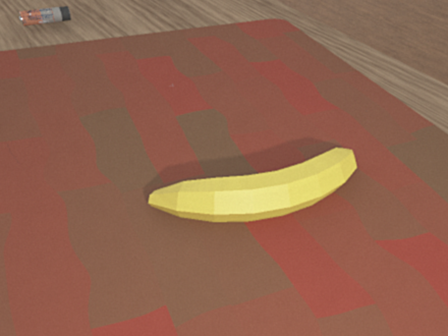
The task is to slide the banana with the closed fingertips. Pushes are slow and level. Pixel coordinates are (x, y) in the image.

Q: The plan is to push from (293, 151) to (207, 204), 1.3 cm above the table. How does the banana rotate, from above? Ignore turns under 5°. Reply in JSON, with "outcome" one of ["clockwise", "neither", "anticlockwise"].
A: {"outcome": "anticlockwise"}
